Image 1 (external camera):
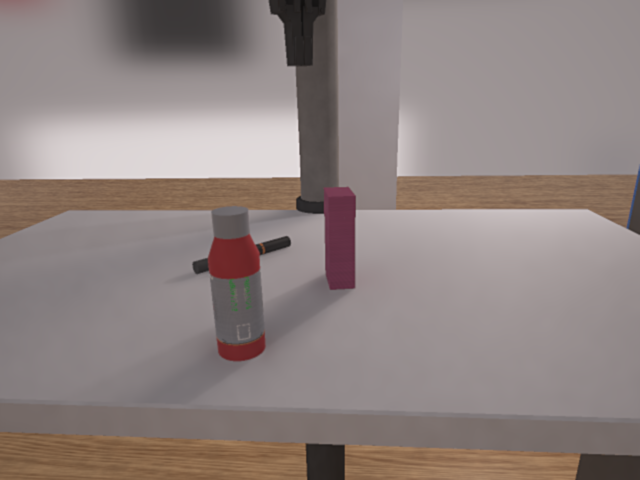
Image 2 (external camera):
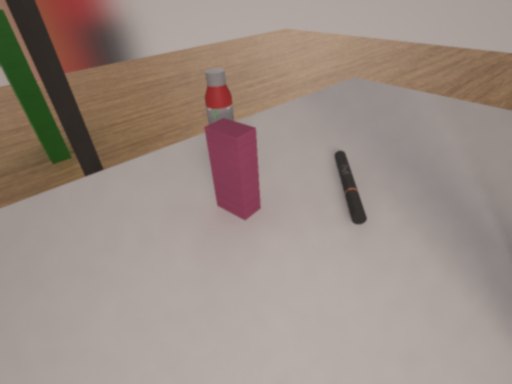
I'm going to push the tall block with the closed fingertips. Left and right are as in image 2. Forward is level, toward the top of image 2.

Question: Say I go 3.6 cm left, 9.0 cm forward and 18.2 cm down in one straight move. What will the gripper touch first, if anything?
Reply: Nothing
